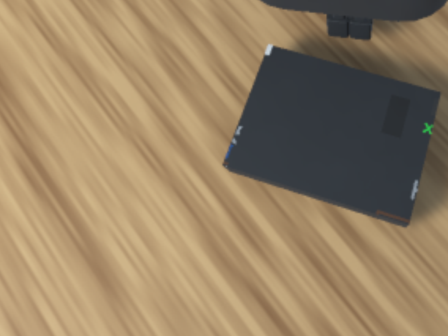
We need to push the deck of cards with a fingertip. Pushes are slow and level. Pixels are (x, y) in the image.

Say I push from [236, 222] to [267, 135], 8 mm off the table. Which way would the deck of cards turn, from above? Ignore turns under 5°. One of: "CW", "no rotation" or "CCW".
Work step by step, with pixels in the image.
In the image, it goes mostly up.
The center of mass is at [334, 132].
The push's line passes left of the center of mass.
Pushing up, left of the center of mass, turns it clockwise.
Answer: CW
